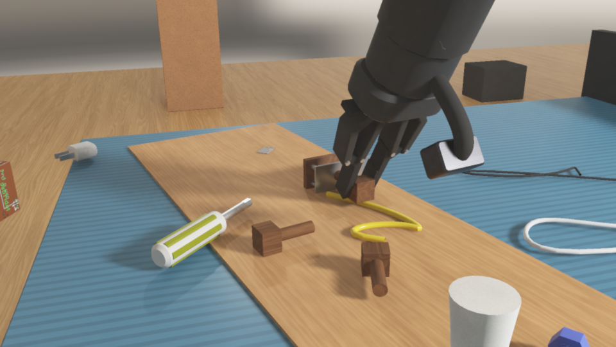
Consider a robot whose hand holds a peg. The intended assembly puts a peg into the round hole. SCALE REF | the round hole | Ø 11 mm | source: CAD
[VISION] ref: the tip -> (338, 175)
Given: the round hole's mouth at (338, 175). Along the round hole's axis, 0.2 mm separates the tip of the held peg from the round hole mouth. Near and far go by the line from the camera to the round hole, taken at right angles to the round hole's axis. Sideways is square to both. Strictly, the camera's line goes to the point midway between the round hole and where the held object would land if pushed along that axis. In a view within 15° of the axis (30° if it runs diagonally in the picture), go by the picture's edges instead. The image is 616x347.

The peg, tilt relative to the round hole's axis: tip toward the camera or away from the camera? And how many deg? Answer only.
0°

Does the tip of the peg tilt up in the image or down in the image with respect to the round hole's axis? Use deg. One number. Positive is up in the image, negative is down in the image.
0

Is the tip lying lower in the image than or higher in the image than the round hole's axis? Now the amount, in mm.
higher, 0.1 mm
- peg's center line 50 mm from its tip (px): (365, 191)
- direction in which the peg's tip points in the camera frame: [-0.46, -0.30, 0.83]
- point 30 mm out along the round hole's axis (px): (353, 184)
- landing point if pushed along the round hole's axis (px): (338, 175)
